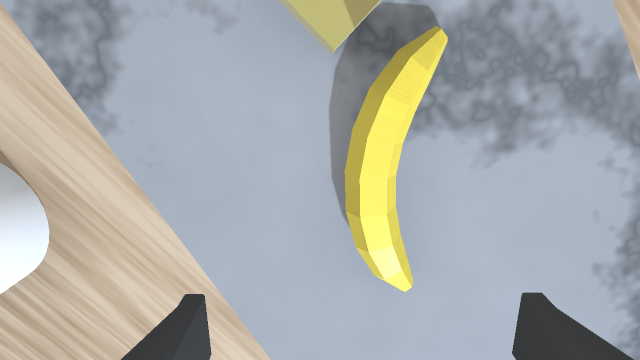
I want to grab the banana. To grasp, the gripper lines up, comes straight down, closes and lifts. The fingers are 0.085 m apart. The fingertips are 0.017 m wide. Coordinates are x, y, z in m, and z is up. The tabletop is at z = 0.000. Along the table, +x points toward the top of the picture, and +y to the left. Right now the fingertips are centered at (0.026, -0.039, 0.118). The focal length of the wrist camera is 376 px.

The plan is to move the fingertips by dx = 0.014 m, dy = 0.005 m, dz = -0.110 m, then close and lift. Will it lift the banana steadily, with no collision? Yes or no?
Yes

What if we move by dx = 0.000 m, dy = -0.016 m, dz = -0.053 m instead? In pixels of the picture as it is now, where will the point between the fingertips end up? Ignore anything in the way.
(387, 240)

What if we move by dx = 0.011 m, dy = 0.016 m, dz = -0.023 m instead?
(306, 248)

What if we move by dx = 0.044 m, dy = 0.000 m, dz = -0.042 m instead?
(353, 140)

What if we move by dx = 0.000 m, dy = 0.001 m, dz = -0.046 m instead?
(346, 248)

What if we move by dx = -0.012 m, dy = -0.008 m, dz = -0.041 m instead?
(370, 281)
